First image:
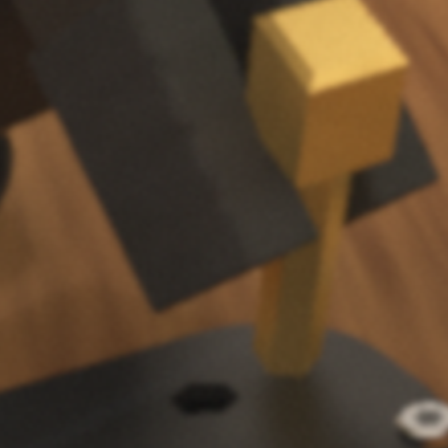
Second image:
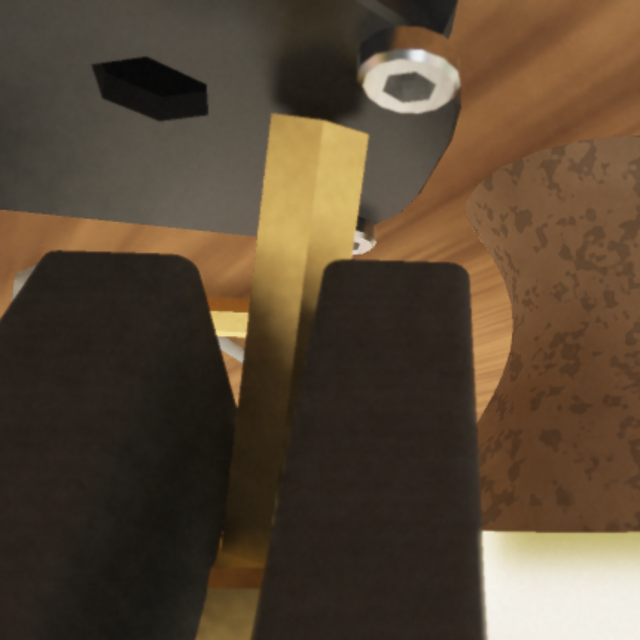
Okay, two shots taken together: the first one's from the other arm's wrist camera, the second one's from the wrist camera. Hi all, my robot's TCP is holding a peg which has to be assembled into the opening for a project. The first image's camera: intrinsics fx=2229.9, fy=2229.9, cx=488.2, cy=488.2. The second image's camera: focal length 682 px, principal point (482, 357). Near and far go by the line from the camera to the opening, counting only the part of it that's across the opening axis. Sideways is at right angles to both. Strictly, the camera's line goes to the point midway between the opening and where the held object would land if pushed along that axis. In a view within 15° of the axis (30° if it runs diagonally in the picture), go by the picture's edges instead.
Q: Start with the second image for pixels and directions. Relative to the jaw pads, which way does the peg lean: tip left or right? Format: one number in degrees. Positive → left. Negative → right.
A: -8
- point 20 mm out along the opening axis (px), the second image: (125, 393)

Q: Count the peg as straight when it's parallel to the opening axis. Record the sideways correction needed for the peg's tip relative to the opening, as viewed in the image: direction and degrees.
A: Left, 3°

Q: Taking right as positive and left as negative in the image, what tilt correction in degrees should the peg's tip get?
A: -3°
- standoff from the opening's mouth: 1.5 mm
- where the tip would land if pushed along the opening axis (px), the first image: (287, 364)
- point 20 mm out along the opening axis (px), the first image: (190, 219)
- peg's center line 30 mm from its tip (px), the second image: (266, 539)
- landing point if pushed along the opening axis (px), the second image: (319, 107)

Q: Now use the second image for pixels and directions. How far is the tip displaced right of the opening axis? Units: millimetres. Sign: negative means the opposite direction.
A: 10.4

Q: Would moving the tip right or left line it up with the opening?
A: left
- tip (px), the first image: (286, 351)
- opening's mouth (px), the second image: (153, 91)
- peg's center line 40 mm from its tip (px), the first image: (327, 66)
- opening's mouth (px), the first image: (205, 398)

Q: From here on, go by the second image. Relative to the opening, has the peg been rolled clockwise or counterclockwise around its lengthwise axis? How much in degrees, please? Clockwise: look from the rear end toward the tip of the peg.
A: 0°

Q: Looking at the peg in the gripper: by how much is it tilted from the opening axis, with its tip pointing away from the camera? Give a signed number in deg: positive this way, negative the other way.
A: -23

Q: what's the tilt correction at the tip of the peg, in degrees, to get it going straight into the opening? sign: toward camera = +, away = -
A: -23°
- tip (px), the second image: (319, 127)

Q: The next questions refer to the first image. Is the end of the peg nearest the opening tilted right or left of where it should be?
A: left

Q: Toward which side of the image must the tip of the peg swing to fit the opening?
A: Right
